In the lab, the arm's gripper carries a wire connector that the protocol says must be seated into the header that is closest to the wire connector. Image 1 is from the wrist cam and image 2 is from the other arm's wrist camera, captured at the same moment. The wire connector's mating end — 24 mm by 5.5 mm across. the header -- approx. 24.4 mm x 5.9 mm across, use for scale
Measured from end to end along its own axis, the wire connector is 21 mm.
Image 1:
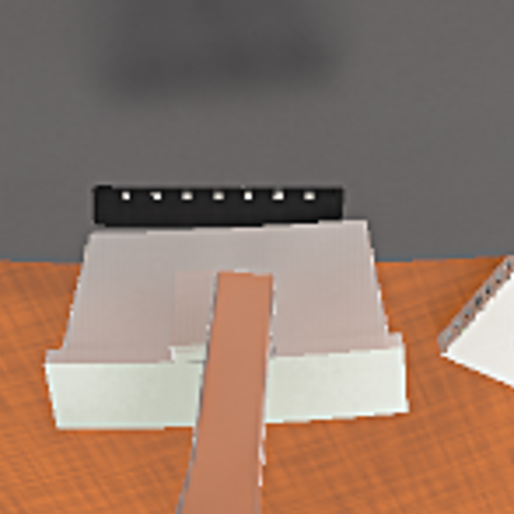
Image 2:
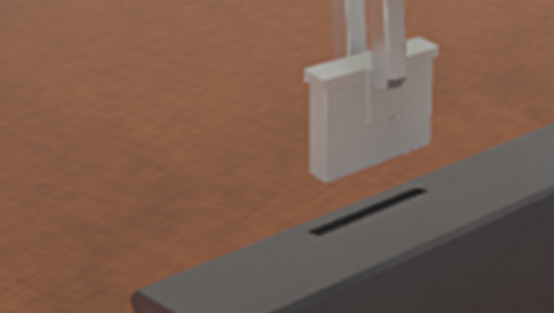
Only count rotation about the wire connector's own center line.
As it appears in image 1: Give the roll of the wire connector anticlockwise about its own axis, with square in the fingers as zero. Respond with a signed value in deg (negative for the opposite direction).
+7

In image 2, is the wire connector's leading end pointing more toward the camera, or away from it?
away

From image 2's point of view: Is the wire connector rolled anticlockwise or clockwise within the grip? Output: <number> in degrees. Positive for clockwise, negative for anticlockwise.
-7

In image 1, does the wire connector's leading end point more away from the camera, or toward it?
away
